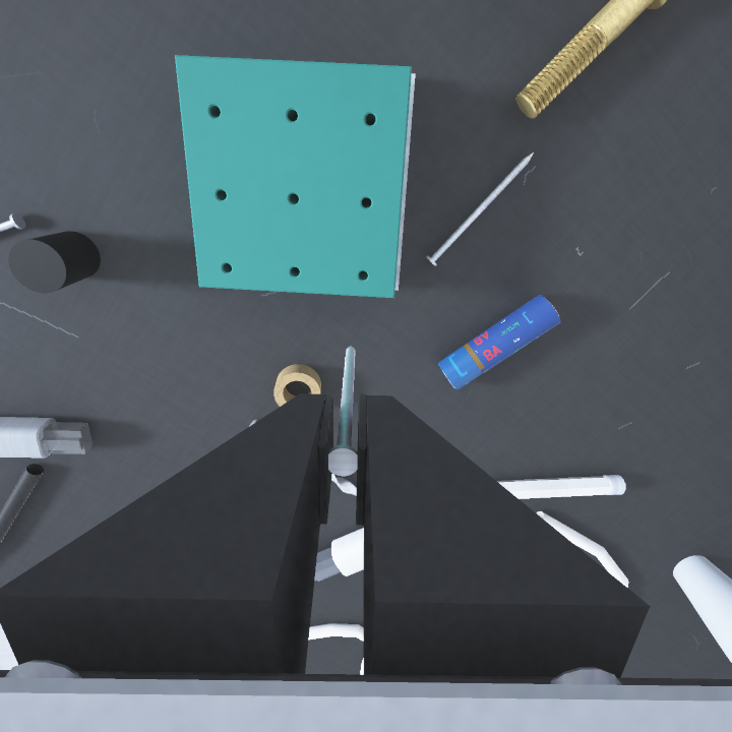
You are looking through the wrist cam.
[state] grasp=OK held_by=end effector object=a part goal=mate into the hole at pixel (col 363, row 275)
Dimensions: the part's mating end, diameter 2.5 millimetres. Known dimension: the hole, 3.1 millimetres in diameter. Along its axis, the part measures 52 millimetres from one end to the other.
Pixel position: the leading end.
(350, 346)

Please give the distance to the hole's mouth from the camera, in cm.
15.0 cm

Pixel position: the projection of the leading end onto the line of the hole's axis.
(357, 305)

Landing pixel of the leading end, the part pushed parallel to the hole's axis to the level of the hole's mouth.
(358, 308)

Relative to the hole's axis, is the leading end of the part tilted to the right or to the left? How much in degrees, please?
left, 3°

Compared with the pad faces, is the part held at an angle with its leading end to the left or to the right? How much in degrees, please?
0°

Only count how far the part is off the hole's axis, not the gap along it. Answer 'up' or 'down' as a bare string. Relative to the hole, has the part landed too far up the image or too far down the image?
down

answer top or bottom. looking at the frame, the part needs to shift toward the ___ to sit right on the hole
top

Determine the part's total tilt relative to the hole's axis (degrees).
3°
